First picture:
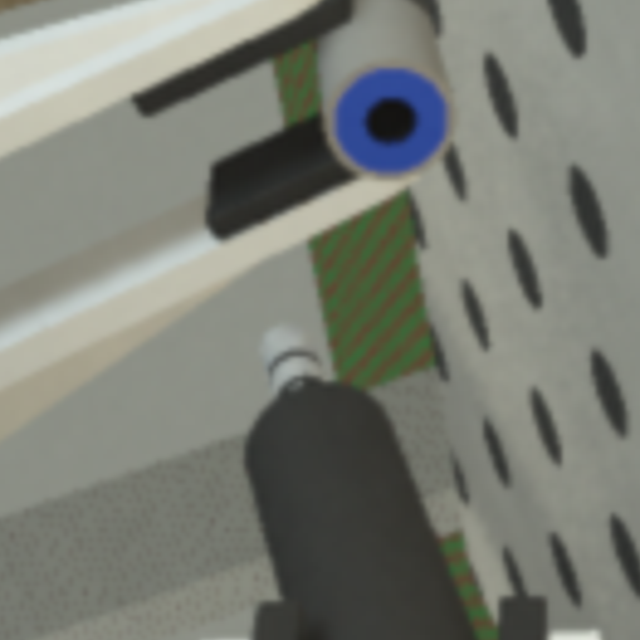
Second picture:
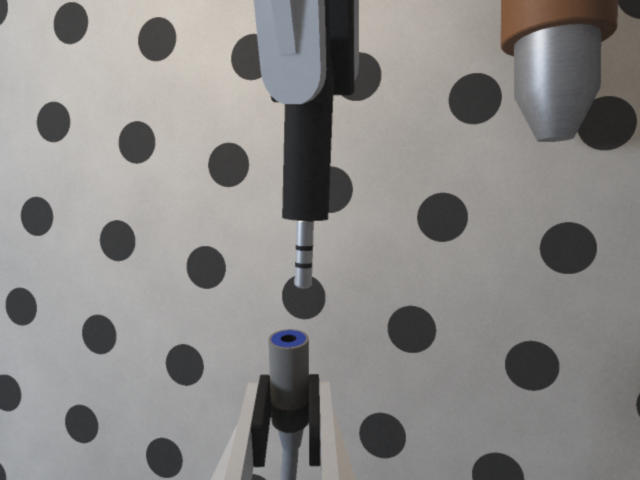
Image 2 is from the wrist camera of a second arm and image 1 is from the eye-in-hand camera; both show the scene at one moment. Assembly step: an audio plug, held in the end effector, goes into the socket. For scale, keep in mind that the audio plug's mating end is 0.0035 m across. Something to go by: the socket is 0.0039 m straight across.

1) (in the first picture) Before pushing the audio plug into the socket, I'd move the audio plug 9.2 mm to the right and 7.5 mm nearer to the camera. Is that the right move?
No. Tilt the audio plug's rear end 7° to the left, pivoting on its tip. Then make that move, and guide it straight in.

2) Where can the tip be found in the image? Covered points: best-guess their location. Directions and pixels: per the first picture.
(285, 344)

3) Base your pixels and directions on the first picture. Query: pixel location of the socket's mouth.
(391, 120)

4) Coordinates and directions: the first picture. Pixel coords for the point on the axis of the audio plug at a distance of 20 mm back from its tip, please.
(337, 500)

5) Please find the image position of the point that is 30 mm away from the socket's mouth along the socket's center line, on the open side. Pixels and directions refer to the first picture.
(428, 309)

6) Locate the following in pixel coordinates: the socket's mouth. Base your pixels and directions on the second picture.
(288, 338)

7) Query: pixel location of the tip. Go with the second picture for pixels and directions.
(303, 286)

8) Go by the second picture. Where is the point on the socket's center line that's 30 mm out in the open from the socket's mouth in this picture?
(285, 215)

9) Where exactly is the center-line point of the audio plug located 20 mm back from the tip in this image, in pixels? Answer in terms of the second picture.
(306, 187)

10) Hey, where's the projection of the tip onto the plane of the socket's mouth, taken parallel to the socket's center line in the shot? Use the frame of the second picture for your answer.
(304, 363)

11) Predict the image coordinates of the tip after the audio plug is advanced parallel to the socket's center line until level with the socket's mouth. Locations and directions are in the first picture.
(277, 230)
